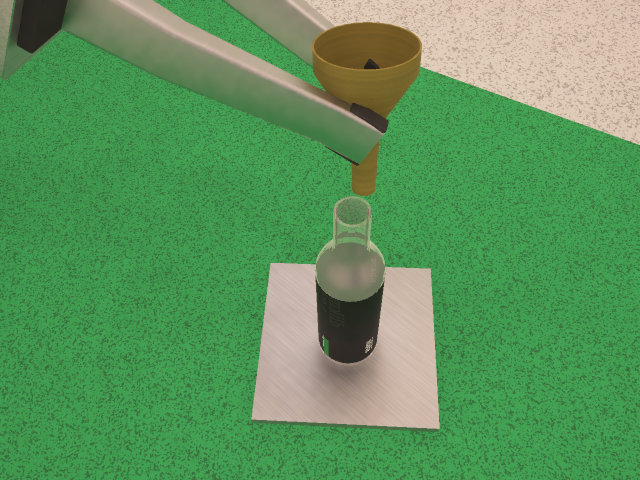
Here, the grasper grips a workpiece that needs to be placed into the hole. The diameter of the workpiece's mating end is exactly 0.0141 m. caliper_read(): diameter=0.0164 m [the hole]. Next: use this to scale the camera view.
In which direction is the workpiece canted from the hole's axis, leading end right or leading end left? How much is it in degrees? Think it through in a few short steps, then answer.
Leading end at (363, 189)
50 mm back along its center line: (365, 97)
If it were straight, that would be at (368, 112)
The difference has a component of 3.2 px left
At about 2.36 px/mm, that's 3.2 / 2.36 = 1.4 mm
Its rear end leans asin(1.4 / 50) = 2° that way, so its leading end points right
=> right, 2°

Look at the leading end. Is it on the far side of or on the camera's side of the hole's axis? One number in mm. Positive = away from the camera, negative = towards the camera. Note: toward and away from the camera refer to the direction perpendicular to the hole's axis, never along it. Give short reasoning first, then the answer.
Leading end at (363, 189), hole at (352, 211)
Gap along the axis ≈ 11.0 mm
Pushed straight in, it lands at (362, 203)
Its miss has a component of 8.7 px away from the camera
Scale that way ≈ 1.58 px/mm
Offset = 8.7 / 1.58 = 5.5 mm
=> 5.5

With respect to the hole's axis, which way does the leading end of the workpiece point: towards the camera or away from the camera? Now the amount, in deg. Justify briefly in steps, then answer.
If it were straight, the workpiece would be seen about 40° from end-on
It's seen about 52° from end-on
Its rear end leans 52 - 40 = 12° away from the camera, so its leading end points towards the camera
=> towards, 12°

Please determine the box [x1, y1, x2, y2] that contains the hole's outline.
[336, 198, 368, 224]

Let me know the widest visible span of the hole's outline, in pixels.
33 px

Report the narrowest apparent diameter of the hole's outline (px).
26 px

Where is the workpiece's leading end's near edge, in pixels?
(363, 196)

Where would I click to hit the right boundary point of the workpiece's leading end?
(375, 189)

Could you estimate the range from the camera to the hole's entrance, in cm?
30.6 cm

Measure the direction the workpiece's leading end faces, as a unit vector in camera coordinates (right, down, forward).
[0.03, 0.74, 0.67]

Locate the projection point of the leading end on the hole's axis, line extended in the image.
(352, 197)

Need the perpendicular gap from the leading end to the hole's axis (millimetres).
7.5 mm

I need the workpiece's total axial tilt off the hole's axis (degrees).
12°
